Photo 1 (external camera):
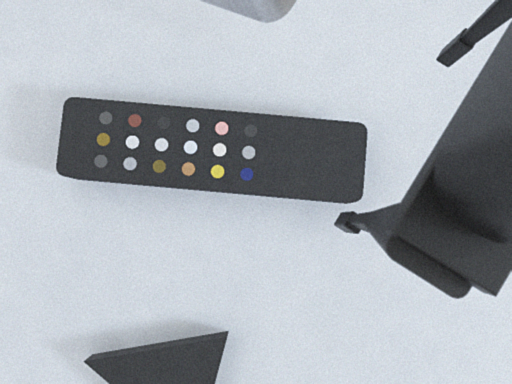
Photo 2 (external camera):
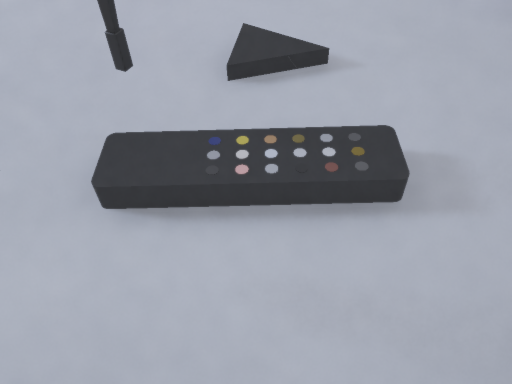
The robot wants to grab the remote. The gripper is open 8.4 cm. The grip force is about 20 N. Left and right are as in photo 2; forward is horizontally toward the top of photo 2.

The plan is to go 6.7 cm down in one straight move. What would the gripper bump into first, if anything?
The table
